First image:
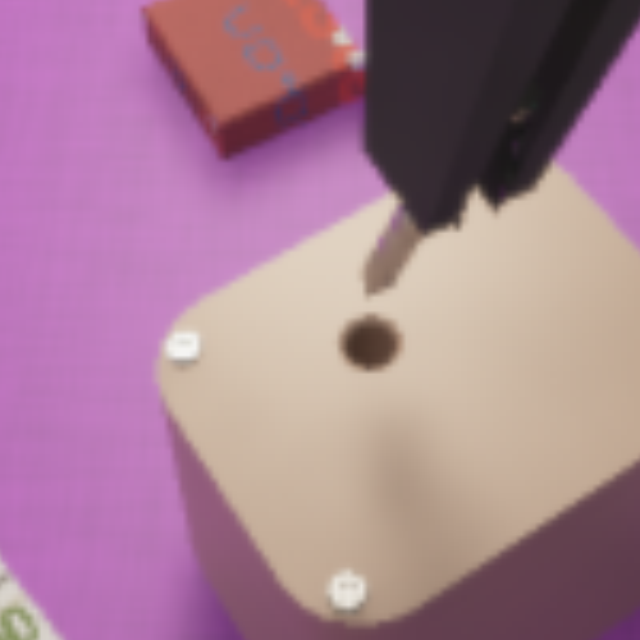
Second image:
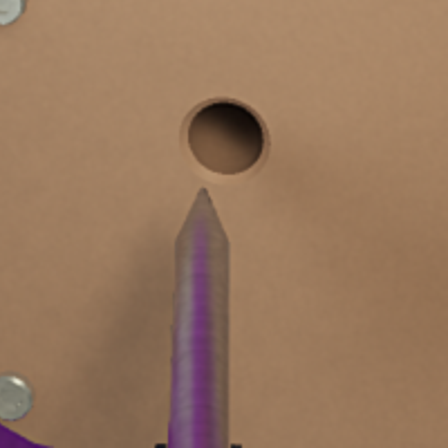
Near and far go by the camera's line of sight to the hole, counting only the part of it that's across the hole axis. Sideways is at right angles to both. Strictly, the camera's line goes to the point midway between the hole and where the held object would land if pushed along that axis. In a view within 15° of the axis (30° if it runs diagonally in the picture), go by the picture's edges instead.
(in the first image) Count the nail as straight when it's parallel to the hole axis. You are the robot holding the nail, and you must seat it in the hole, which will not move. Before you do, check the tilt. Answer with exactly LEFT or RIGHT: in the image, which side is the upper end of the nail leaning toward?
RIGHT
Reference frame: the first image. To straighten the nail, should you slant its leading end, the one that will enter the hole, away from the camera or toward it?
toward
